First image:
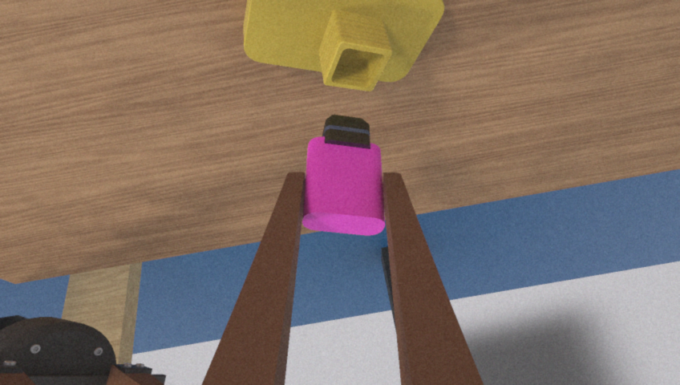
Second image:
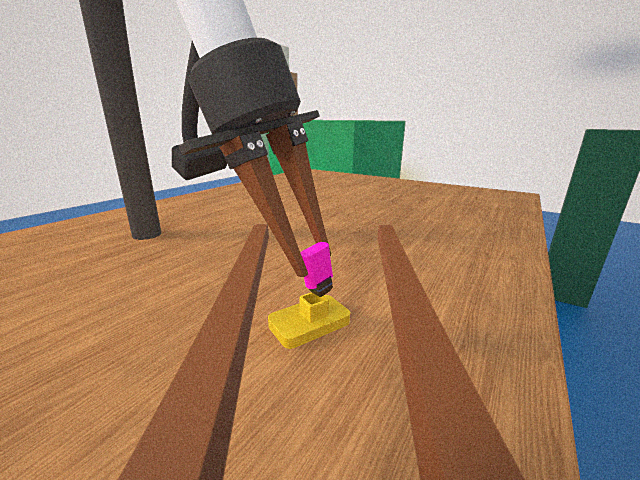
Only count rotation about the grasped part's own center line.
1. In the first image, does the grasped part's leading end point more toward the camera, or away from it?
away

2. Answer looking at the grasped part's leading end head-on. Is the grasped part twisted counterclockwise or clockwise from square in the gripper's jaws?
counterclockwise

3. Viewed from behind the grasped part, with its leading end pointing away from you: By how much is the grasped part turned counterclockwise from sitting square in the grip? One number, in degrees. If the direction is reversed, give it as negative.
-10.7

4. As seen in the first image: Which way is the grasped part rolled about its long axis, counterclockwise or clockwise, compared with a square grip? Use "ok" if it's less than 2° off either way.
clockwise

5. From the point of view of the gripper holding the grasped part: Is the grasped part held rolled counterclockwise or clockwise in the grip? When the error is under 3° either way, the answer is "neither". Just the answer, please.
clockwise
